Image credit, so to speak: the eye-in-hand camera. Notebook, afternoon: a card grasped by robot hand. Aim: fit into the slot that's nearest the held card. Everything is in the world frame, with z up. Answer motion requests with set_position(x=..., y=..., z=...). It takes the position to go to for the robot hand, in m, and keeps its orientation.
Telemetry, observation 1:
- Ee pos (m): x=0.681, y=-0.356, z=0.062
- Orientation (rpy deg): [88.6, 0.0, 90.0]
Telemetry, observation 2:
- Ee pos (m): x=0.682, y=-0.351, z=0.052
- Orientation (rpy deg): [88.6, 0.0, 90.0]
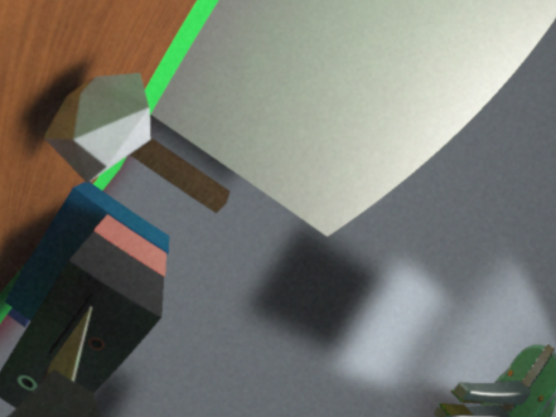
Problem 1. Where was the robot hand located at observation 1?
x=0.681, y=-0.356, z=0.062

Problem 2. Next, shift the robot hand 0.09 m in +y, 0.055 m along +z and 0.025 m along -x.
set_position(x=0.657, y=-0.261, z=0.107)
